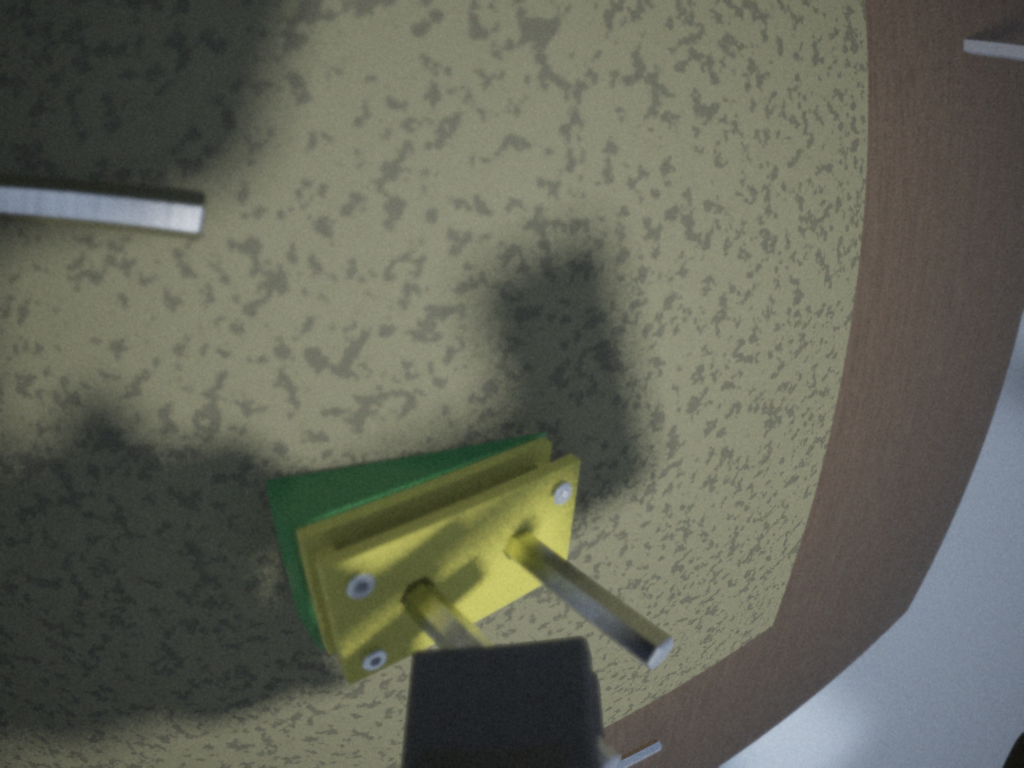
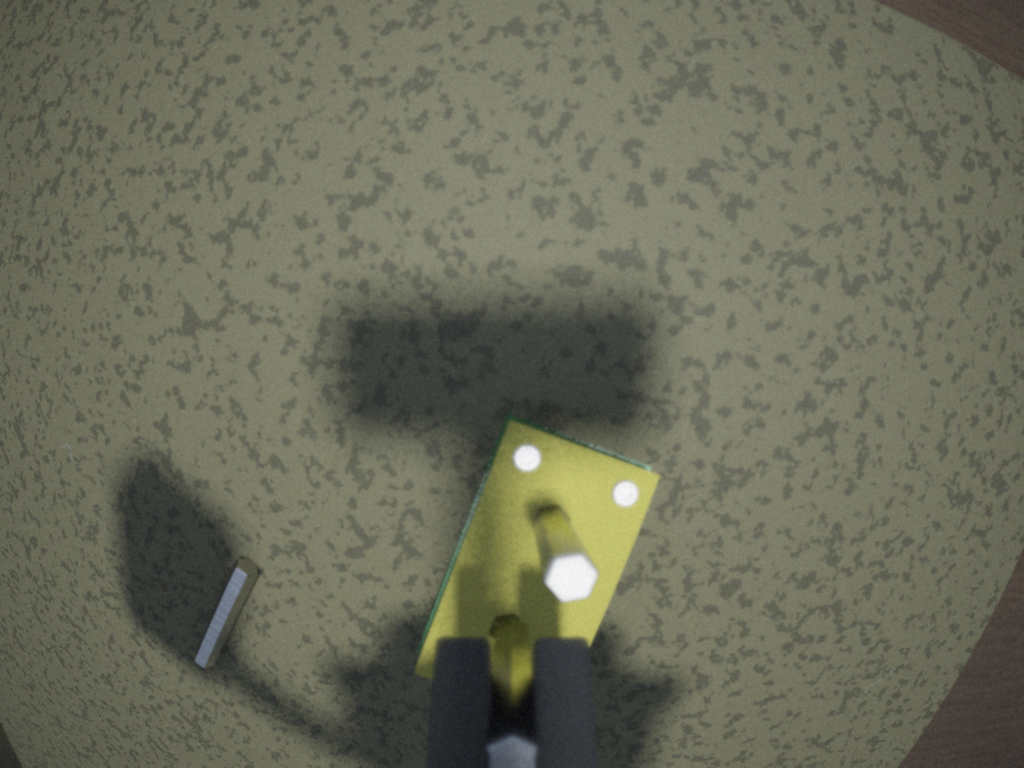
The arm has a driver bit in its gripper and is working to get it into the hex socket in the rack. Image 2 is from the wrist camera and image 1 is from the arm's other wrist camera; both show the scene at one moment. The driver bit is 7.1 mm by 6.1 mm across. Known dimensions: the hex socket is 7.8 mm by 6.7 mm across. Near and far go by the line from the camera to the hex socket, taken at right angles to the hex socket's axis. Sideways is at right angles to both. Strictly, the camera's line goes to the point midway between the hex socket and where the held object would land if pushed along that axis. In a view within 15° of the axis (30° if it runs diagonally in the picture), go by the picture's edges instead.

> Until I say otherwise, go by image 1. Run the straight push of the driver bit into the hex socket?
Not yet. Roll the driver bit 21 deg clockwise, as seen from its rear end. Shift the driver bit 0.7 mm nearer to the camera. Then slide it straight in.
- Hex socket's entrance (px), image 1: (417, 593)
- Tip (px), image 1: (418, 596)
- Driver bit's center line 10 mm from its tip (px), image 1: (451, 630)
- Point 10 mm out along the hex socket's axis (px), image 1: (450, 627)
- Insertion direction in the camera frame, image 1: [-0.64, -0.35, 0.68]
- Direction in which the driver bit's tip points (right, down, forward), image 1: [-0.65, -0.34, 0.68]
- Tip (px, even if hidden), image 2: (511, 631)
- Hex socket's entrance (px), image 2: (507, 630)
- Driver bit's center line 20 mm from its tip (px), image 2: (511, 674)
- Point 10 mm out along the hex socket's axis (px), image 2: (507, 650)
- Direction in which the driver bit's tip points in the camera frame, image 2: [0.00, 0.07, 1.00]
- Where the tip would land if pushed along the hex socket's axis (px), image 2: (511, 631)
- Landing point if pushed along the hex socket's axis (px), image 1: (417, 596)
